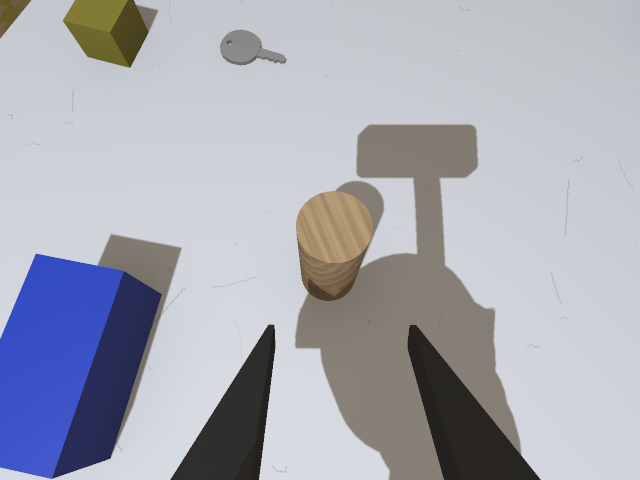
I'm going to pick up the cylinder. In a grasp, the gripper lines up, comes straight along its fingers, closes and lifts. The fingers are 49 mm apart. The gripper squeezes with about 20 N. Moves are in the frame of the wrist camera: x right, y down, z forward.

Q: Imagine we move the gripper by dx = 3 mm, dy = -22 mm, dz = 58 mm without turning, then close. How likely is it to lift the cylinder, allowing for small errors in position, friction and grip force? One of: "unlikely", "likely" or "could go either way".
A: could go either way

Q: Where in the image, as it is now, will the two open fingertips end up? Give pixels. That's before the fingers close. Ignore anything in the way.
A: [293, 264] and [391, 265]
